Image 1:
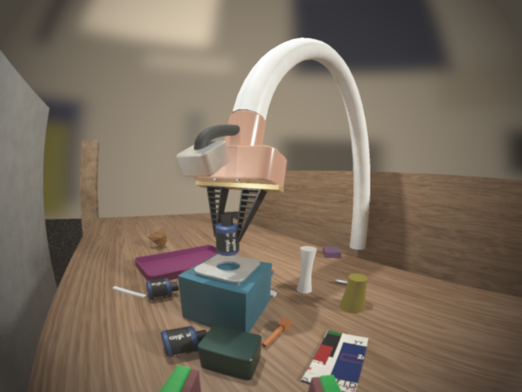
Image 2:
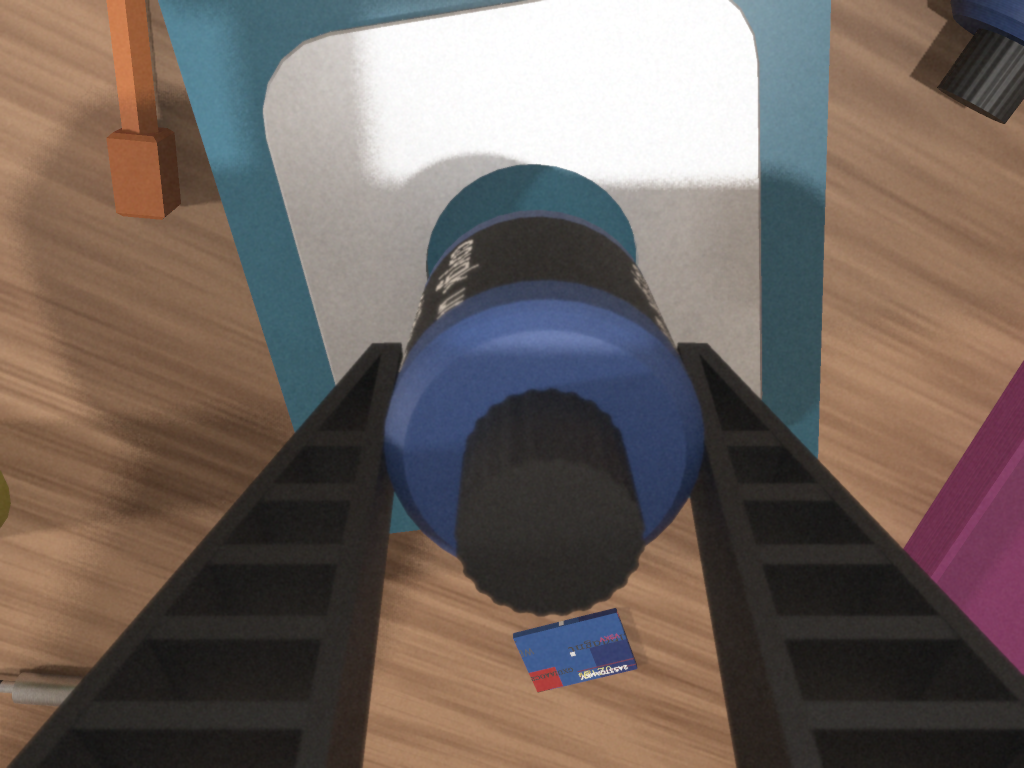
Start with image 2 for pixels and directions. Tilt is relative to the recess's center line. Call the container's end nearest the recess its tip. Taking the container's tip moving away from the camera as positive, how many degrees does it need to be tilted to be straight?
-3°
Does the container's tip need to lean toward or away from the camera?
It needs to lean toward the camera.
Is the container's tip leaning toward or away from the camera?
It's leaning away from the camera.
